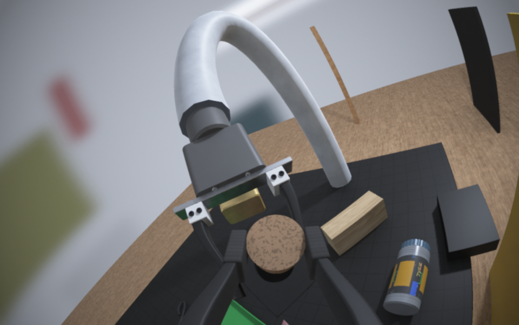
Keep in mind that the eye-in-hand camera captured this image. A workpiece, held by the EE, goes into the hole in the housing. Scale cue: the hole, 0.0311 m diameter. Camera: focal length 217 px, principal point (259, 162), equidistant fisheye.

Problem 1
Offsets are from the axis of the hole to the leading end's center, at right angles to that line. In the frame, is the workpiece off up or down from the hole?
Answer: up

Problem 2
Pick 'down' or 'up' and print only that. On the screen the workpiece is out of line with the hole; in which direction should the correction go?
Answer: down

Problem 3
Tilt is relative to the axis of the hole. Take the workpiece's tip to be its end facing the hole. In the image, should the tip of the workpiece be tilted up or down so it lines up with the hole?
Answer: up

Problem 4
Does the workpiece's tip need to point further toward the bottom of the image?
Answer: No
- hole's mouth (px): (274, 262)
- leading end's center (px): (276, 252)
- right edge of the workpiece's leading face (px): (297, 251)
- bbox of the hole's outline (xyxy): [253, 243, 294, 282]
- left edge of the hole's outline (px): (253, 263)
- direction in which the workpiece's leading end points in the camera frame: [0.08, 0.62, 0.78]
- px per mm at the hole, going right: 1.3
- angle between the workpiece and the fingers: 55°
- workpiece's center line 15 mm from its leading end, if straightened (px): (275, 248)
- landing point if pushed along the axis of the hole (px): (276, 259)
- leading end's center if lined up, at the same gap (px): (272, 257)
